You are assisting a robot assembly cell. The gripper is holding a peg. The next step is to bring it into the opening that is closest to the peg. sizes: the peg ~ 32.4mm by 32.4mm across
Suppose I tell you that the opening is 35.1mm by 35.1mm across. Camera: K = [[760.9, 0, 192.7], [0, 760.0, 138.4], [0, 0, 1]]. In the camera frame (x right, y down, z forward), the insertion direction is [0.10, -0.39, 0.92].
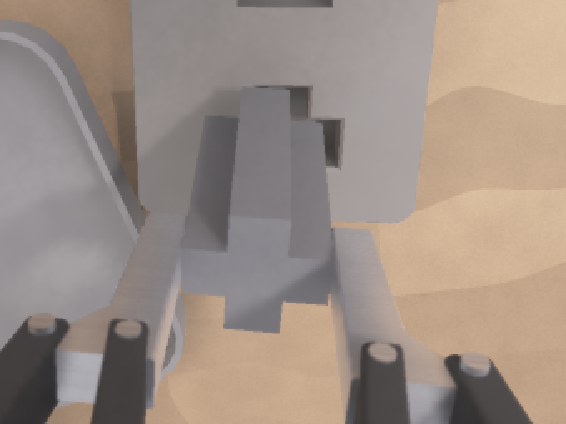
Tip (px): (261, 139)
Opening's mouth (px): (280, 143)
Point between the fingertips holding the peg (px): (257, 241)
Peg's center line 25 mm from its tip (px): (259, 190)
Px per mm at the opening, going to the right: 3.4
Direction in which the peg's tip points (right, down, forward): [0.10, -0.52, 0.85]
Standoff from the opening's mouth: 1.28 cm
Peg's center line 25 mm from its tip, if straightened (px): (260, 177)
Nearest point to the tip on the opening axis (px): (280, 161)

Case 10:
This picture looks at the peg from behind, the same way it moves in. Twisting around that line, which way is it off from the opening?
Clockwise.

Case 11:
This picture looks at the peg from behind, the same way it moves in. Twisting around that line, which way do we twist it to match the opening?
Counterclockwise.

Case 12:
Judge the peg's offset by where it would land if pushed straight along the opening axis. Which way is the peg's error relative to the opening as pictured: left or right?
Left

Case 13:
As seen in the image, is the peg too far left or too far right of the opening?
Too far left

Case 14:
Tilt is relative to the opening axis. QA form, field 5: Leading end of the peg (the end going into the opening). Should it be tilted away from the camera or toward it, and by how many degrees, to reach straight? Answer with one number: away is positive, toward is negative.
9°

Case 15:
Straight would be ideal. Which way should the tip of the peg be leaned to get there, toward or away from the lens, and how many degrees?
Away from the lens, 9°

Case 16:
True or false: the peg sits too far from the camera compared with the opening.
False

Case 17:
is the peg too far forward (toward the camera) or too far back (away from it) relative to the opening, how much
too far forward, 6.8 mm
